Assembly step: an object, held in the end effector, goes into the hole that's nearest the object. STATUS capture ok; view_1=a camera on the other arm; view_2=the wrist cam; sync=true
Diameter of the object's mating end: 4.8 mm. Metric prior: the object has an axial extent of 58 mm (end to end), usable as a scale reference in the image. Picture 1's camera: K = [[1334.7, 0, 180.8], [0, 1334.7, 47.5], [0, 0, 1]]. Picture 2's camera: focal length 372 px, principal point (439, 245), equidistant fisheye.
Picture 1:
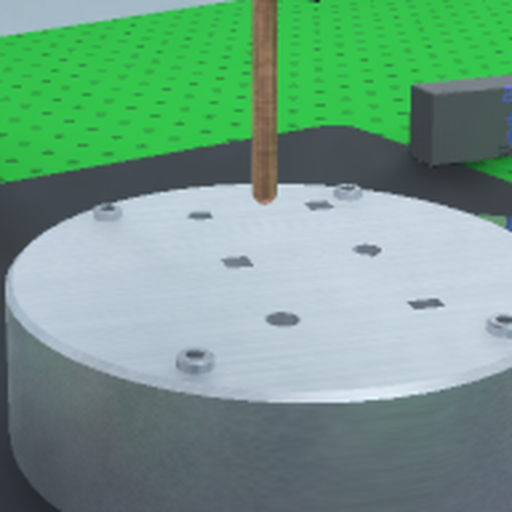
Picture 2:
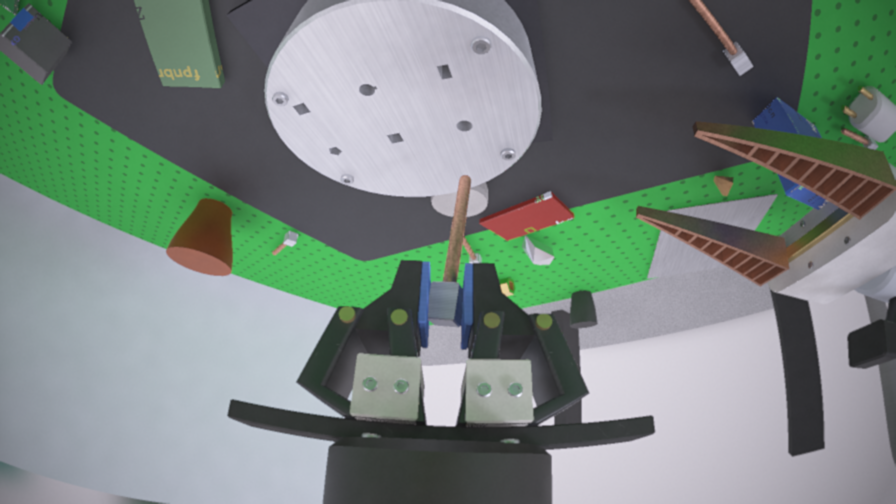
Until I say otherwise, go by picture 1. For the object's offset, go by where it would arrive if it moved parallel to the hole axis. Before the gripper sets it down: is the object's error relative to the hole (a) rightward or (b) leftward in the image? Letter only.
b
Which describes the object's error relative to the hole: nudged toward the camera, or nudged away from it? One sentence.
It's nudged toward the camera.
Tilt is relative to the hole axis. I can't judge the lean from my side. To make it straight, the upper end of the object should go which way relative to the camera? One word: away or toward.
toward
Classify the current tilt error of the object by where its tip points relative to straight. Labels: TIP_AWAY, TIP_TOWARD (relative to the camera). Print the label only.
TIP_TOWARD
